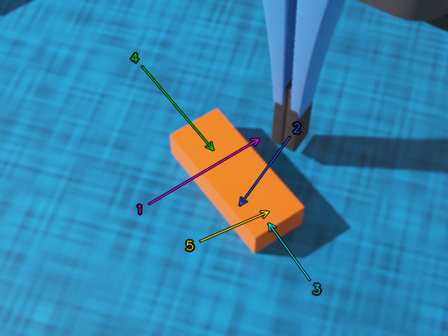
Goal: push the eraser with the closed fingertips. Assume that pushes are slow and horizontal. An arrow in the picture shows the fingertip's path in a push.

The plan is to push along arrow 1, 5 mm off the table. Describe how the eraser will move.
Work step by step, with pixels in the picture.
The push goes from (149, 203) to (258, 139).
In the picture, it goes mostly right.
The center of mass is at (235, 178).
The push's line passes above the center of mass.
Pushing right, above the center of mass, turns it clockwise.
Answer: It slides, and turns clockwise by about 60° (seen from above).
